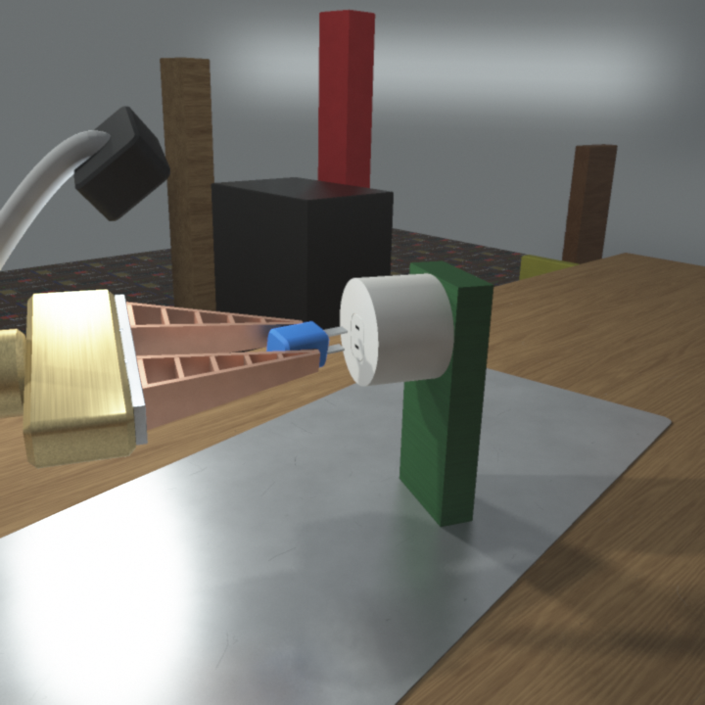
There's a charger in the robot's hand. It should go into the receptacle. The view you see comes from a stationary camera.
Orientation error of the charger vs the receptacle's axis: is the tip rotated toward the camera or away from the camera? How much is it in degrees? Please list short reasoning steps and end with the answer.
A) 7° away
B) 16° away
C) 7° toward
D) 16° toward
If it were straight, the charger would be seen about 71° from end-on
It's seen about 55° from end-on
Its back end leans 71 - 55 = 16° toward the camera, so its tip points away from the camera
Answer: B

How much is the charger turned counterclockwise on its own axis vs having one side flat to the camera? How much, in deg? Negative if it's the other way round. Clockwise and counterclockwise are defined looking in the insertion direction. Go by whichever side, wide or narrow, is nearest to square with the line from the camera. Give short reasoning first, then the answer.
Across its tip, its midline runs from (342, 348) to (345, 328)
Square to the camera, that would run from (346, 349) to (341, 327)
So it's rolled about 35° clockwise
Answer: -35

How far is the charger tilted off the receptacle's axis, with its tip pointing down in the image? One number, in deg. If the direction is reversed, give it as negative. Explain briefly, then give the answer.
Tip at (343, 338)
30 mm back along its center line: (303, 347)
If it were straight, that would be at (297, 342)
The difference has a component of 4.8 px down in the image
At about 1.65 px/mm, that's 4.8 / 1.65 = 2.9 mm
Its back end leans asin(2.9 / 30) = 6° that way, so its tip points up in the image
Answer: -6

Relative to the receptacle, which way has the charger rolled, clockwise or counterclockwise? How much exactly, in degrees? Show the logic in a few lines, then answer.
Across its tip, its midline runs from (342, 348) to (345, 328)
Matched to the receptacle, that would run from (343, 349) to (343, 327)
So it's rolled about 13° clockwise
Answer: Clockwise, 13°
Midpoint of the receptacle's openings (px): (357, 337)
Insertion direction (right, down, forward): [0.94, -0.09, 0.34]
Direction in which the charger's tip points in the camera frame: [0.79, -0.18, 0.59]
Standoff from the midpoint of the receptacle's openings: 8.9 mm
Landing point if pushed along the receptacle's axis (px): (357, 337)
